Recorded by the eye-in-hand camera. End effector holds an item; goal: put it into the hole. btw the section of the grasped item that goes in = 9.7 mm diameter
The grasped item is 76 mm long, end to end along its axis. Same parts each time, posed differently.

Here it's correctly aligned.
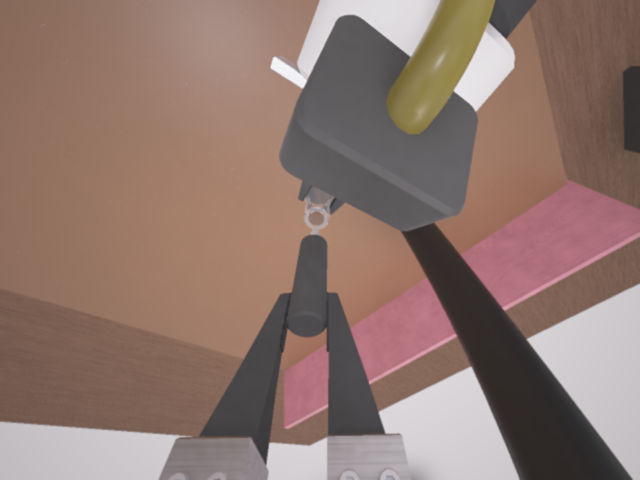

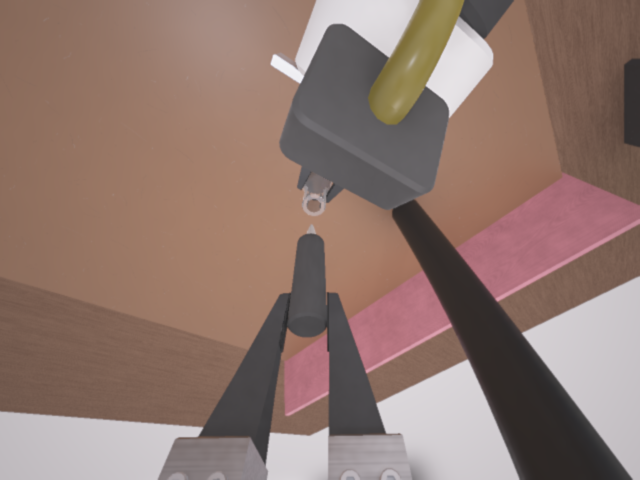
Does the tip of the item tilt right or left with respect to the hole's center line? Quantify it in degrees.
Left, 2°
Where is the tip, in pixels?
[311, 225]
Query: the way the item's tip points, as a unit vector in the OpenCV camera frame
[-0.05, -0.57, 0.82]
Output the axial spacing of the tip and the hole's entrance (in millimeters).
28.5 mm

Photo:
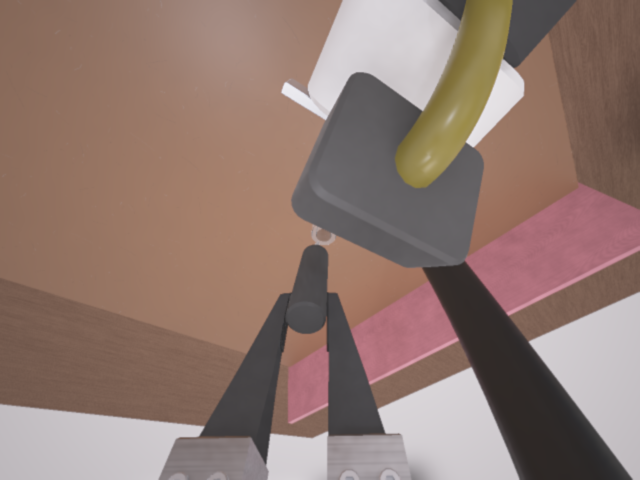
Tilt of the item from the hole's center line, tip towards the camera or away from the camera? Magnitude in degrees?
Away, 12°
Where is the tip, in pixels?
[317, 242]
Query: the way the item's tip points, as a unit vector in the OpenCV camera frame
[0.00, -0.38, 0.93]
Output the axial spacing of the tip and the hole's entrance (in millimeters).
9.4 mm

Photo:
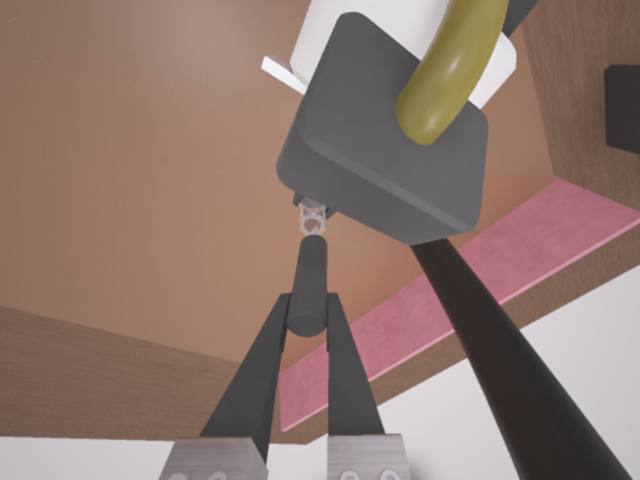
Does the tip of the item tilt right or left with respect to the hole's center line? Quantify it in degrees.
Right, 2°
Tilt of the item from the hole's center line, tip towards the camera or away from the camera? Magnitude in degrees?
0°
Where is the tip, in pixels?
[315, 227]
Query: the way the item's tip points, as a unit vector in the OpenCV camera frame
[-0.01, -0.55, 0.83]
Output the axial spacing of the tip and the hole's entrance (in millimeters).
3.4 mm

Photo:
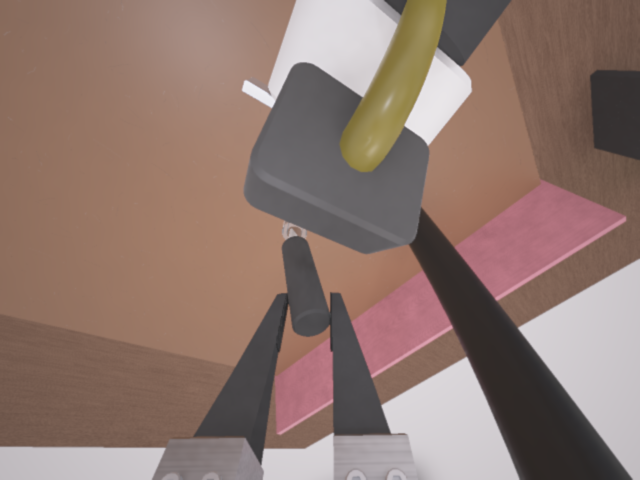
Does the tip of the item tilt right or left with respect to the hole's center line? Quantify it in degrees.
Left, 10°
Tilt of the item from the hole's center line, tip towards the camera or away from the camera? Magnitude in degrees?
Away, 3°
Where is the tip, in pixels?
[291, 229]
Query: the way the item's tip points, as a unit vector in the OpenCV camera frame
[-0.25, -0.52, 0.82]
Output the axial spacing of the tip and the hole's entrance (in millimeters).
11.3 mm

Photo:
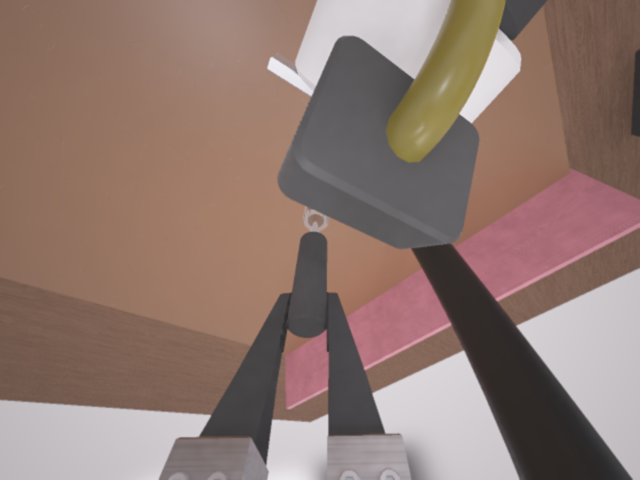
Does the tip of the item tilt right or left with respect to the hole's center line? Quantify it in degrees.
0°
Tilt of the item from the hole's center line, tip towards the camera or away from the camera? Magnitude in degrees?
0°
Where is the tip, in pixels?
[315, 222]
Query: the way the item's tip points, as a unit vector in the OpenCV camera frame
[-0.01, -0.60, 0.80]
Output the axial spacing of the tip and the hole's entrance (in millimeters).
10.5 mm

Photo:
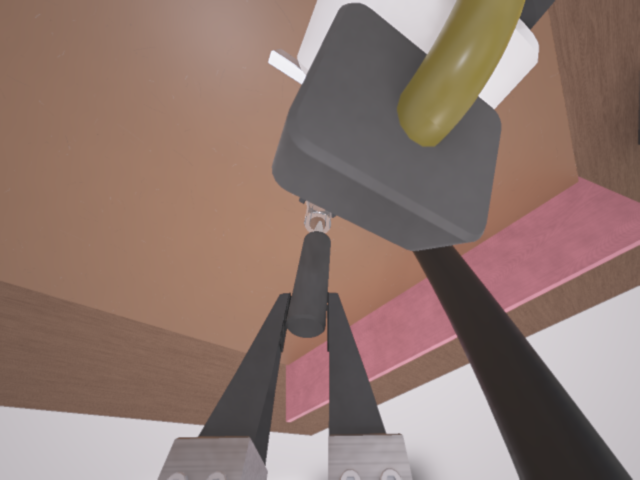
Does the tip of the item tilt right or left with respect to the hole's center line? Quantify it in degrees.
Right, 1°
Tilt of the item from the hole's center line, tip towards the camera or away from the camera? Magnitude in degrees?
Towards, 3°
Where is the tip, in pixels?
[320, 222]
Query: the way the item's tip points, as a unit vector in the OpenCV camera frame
[0.04, -0.61, 0.79]
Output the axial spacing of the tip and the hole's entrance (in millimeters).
2.2 mm
